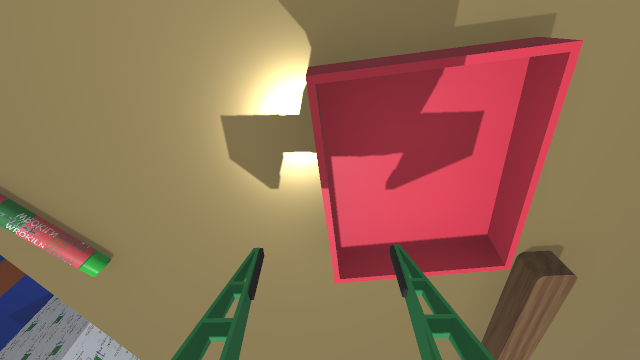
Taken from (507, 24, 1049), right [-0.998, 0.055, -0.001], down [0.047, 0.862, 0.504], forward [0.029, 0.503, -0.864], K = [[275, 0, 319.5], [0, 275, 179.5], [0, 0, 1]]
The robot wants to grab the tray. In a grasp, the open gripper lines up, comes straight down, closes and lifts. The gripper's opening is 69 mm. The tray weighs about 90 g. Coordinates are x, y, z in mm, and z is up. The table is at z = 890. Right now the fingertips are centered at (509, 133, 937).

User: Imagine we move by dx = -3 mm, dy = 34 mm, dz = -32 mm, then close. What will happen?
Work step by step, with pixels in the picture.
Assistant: Open fingertips: (283, 252) and (380, 250)
Their height above the table: 15 mm
Way in: clear.
The fingers overlap it by 13 mm from their tips.
Width at the pads: 3 mm
Once gripped, the pads press on it head-on.
Weight: about 90 g
Center of mass: (417, 175), 78 mm horizontally from the middle of where it's gripped
The pads can hold that.
Answer: It's held firmly, and lifts cleanly.

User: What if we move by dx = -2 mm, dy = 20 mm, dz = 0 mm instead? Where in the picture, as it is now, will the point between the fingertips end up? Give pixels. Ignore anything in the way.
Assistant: (331, 275)

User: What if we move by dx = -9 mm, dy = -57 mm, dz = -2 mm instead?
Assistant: (341, 152)
